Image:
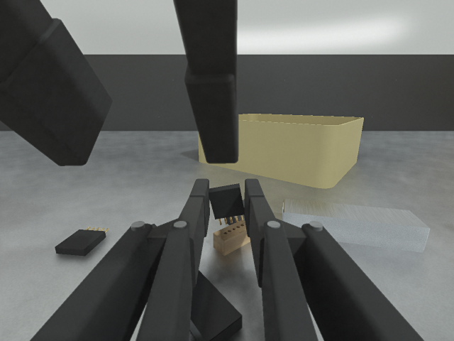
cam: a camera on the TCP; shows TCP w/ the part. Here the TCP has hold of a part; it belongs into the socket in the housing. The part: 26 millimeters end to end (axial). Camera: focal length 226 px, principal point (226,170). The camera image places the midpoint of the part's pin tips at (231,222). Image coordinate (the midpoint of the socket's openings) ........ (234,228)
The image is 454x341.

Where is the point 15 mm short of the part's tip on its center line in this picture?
(227,203)
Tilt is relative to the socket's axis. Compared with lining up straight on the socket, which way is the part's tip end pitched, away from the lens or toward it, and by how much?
Away from the lens, 10°
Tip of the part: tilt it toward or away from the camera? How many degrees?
Toward, 10°
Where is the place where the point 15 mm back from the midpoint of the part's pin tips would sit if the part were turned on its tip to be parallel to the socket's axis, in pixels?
(231,200)
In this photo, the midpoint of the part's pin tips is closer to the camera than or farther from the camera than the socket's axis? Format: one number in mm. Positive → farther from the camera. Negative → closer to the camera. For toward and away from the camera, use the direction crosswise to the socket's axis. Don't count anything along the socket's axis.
3.0
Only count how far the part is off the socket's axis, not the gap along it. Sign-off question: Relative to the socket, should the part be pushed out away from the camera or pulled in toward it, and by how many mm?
In toward the camera, 3.0 mm
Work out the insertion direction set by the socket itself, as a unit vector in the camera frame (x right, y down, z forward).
[0.00, 0.96, 0.29]
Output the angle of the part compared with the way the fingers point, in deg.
80
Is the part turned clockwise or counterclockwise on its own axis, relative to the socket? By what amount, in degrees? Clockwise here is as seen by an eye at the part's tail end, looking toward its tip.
41° clockwise
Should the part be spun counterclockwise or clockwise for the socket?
Counterclockwise
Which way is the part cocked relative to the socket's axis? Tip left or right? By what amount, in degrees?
10° right
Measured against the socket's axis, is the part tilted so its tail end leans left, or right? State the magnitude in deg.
10° left
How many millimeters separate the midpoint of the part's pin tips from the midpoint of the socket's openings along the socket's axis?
2.5 mm
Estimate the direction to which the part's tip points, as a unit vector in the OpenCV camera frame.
[0.19, 0.88, 0.44]
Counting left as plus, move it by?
-1.5 mm
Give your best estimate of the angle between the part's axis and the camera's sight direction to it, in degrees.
51
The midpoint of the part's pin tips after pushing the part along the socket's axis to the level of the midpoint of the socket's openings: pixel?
(231,226)
